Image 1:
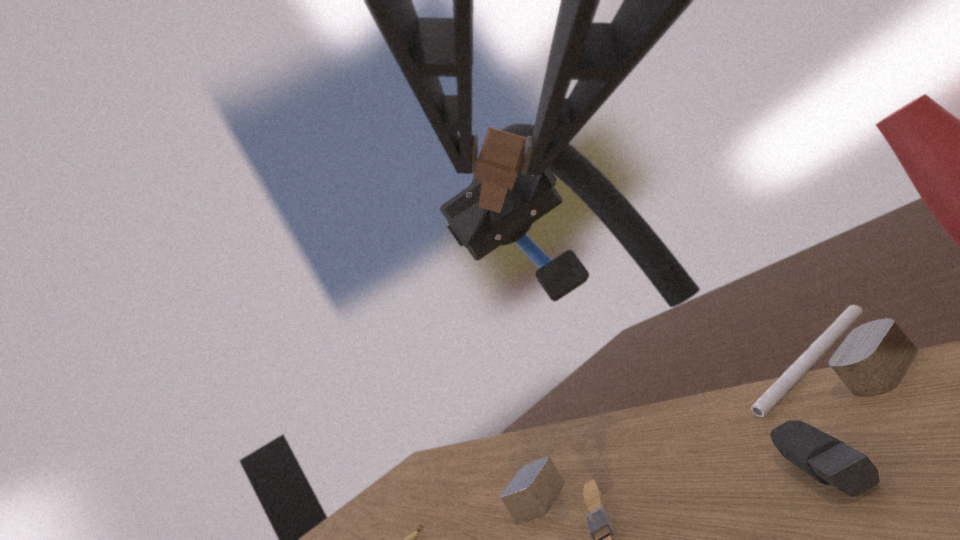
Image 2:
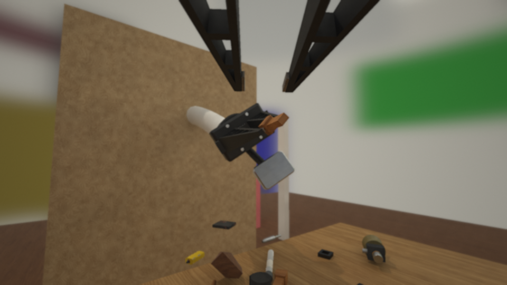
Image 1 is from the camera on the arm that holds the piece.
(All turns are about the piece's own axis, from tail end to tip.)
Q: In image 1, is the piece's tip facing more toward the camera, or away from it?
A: Away
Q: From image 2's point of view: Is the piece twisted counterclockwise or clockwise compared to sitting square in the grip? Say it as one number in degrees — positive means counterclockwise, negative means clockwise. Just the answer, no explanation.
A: 16
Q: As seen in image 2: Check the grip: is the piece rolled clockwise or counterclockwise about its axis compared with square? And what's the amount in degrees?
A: Counterclockwise, 16 deg
